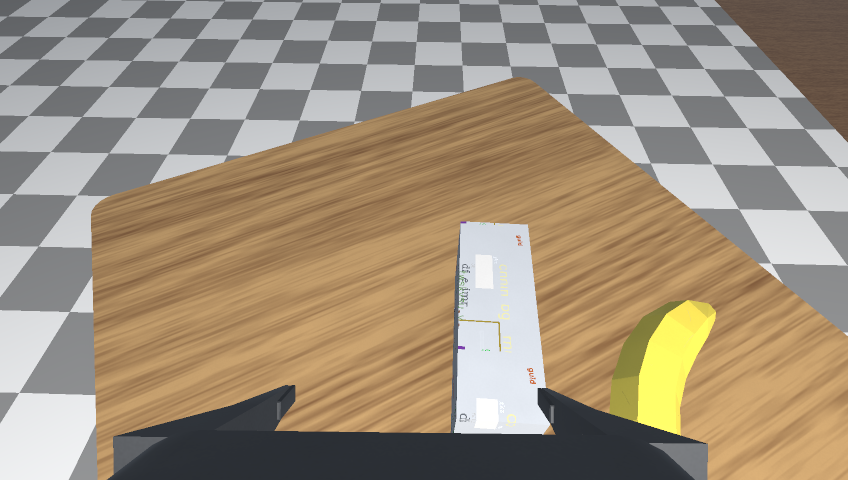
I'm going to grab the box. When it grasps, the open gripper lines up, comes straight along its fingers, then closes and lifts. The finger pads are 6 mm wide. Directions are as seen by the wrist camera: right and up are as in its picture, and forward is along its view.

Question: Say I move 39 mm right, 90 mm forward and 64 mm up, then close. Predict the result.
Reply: It's held firmly, and lifts cleanly.

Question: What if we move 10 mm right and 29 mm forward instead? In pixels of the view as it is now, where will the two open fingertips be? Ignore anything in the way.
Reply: [337, 369] and [542, 371]

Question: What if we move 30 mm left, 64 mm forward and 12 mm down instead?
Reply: [274, 372] and [446, 374]
